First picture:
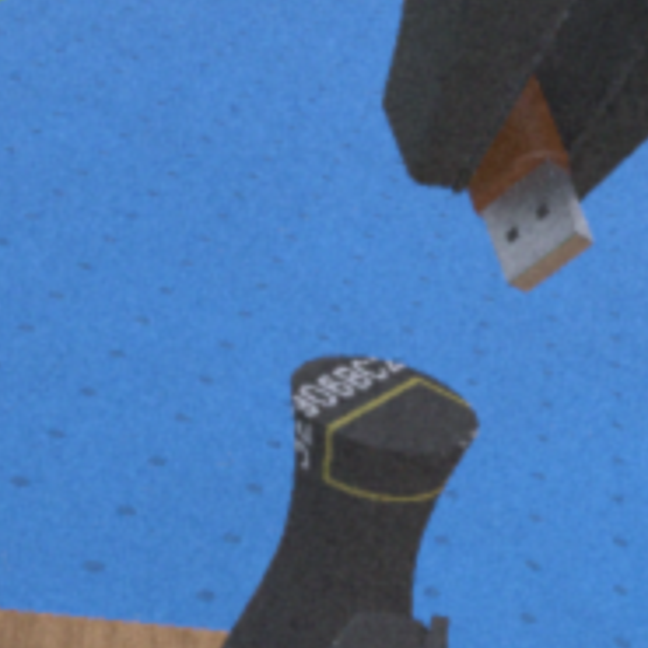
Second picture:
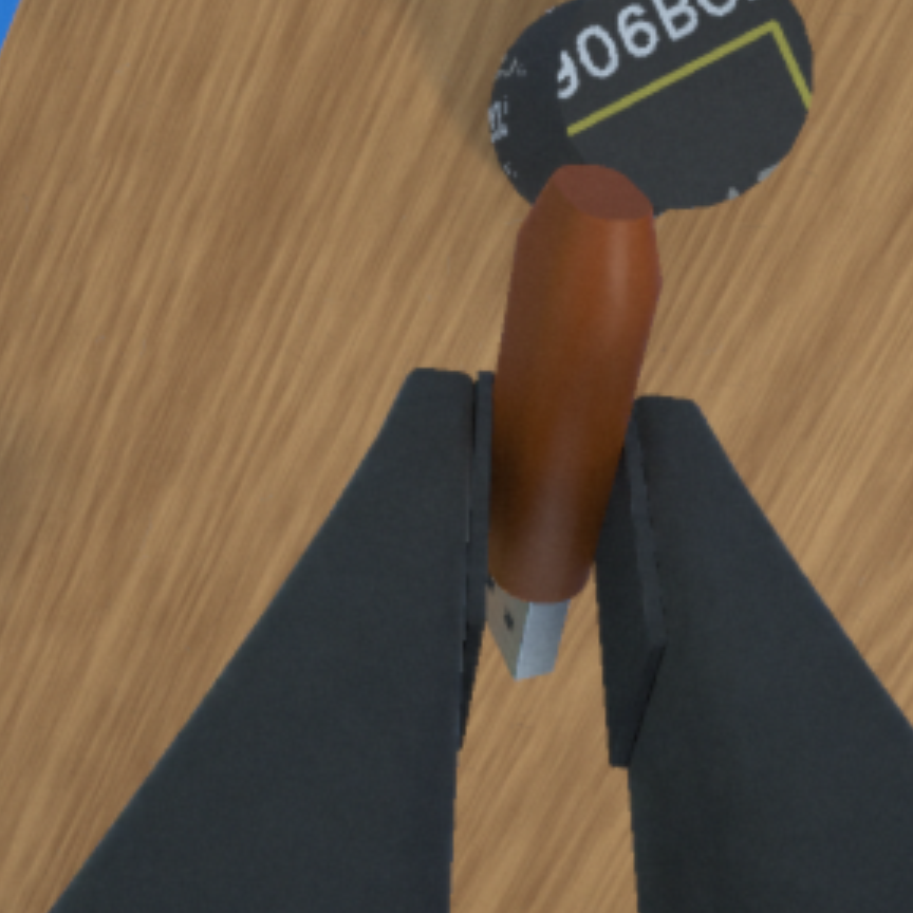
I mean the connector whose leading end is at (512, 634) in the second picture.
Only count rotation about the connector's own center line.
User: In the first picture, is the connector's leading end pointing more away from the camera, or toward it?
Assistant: Toward
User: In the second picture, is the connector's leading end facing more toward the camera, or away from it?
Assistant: Away
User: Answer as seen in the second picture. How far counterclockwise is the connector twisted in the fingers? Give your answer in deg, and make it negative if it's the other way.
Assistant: 23
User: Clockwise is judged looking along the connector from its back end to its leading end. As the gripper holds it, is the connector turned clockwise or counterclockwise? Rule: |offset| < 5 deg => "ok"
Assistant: Counterclockwise
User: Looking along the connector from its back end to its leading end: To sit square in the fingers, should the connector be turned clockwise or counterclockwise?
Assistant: Clockwise
